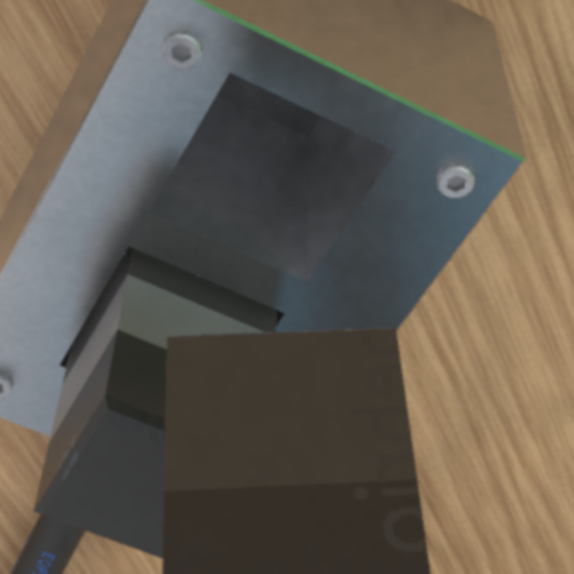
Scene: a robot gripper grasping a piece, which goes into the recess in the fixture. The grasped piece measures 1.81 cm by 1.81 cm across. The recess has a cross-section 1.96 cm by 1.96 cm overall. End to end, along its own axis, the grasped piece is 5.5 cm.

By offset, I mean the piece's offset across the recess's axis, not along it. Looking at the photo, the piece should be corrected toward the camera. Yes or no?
No

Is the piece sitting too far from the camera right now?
No

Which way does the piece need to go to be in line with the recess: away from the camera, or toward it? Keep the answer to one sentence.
It needs to go away from the camera.

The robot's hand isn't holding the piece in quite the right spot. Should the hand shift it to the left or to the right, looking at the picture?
It should shift it to the left.

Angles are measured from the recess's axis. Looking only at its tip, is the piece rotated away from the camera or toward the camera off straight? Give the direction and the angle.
Toward the camera, 10°

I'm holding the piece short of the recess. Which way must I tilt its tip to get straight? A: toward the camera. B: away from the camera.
B

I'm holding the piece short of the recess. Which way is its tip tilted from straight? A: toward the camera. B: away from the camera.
A

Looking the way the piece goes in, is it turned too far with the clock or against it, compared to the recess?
Against it

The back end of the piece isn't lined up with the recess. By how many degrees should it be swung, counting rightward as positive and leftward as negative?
-4°

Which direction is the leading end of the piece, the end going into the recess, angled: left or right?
left

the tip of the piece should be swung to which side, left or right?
right
